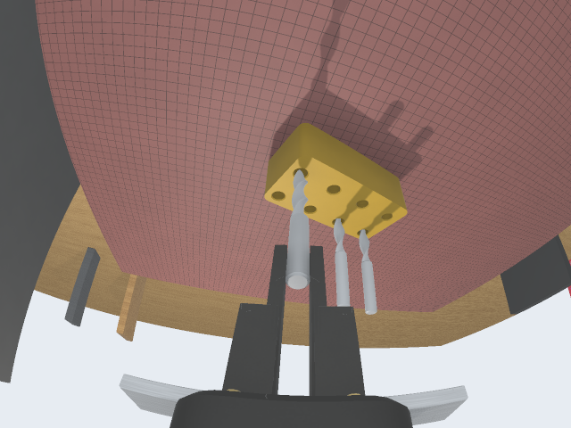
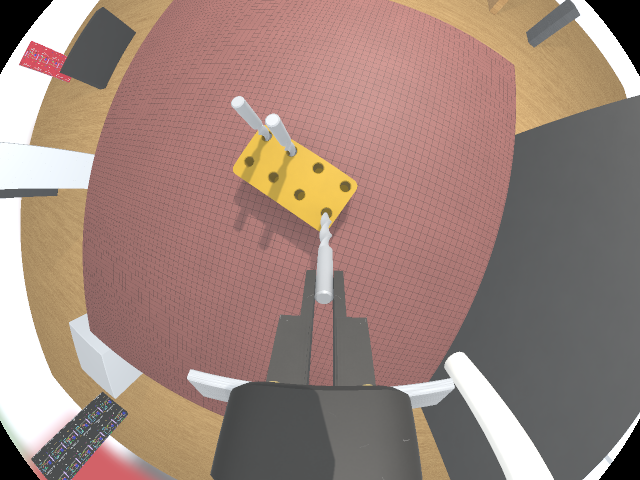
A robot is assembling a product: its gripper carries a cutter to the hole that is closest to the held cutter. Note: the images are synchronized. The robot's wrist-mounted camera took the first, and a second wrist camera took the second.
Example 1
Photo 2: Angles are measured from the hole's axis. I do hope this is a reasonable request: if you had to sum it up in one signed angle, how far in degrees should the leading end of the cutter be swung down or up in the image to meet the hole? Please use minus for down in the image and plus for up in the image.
-23°

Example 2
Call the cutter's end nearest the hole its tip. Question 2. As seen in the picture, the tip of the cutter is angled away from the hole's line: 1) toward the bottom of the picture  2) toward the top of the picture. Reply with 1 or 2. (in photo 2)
2

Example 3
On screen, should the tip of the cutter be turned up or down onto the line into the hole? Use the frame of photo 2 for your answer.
down

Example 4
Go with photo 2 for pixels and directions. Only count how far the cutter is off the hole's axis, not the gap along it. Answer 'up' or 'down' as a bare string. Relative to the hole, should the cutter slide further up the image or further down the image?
up

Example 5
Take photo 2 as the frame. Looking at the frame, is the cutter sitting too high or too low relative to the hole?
Too low

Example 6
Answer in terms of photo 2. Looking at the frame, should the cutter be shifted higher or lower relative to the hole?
Higher
